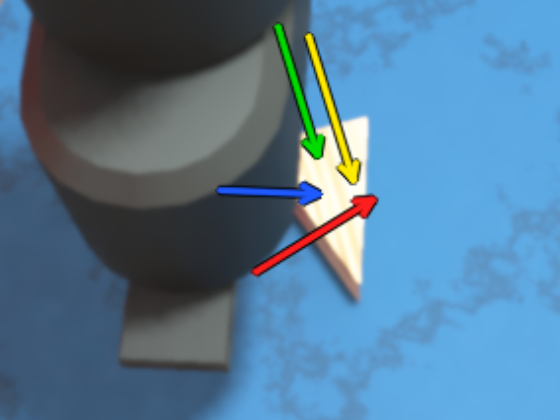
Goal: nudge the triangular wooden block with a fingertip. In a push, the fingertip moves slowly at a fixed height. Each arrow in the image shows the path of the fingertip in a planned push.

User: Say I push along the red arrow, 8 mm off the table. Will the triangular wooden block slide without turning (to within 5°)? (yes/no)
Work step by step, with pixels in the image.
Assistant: The push goes from [255, 272] to [372, 199].
In the image, it goes mostly right.
The center of mass is at [328, 191].
The push's line passes below the center of mass.
Pushing right, below the center of mass, turns it counterclockwise.
Answer: no
